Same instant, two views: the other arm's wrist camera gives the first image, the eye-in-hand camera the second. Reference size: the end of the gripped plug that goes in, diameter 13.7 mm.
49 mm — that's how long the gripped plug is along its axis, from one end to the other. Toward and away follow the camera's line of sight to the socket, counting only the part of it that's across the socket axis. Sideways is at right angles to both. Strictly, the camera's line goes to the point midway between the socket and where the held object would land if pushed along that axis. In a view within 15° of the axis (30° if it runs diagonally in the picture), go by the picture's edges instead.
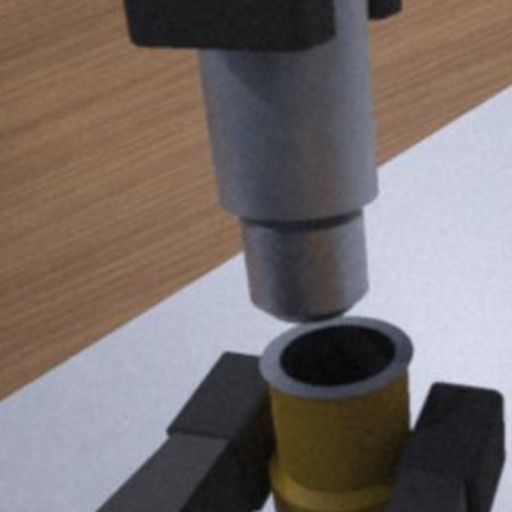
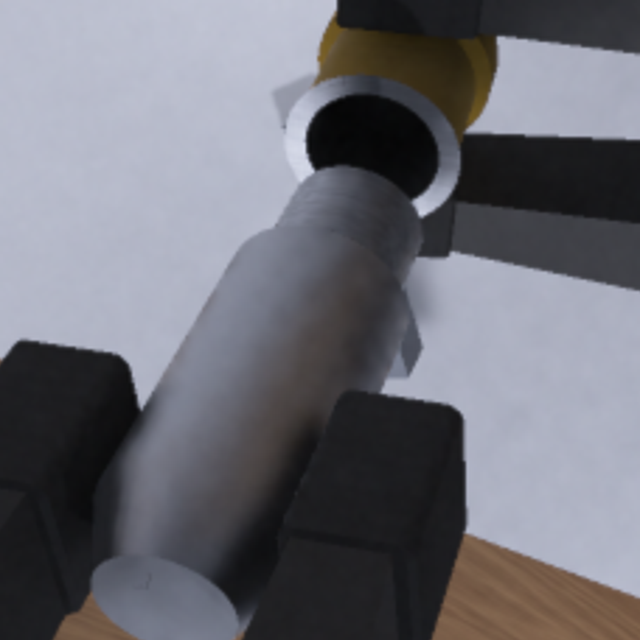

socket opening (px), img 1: (338, 354)
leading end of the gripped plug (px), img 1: (312, 306)
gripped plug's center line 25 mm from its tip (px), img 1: (290, 98)
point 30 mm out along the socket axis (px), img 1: (317, 121)
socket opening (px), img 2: (372, 151)
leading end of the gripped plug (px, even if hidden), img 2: (362, 210)
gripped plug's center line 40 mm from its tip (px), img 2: (211, 511)
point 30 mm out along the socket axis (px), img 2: (296, 339)
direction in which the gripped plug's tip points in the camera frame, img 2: [0.19, -0.59, 0.78]
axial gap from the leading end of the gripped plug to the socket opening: 7 mm
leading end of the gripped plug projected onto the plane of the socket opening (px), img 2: (377, 172)
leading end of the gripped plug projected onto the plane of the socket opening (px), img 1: (317, 354)
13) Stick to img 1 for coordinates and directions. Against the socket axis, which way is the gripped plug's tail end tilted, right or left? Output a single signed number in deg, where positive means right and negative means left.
0
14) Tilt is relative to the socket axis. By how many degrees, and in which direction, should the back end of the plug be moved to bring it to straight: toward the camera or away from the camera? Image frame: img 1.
5°, toward the camera
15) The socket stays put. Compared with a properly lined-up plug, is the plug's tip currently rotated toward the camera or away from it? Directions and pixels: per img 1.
The tip is rotated 5° toward the camera.
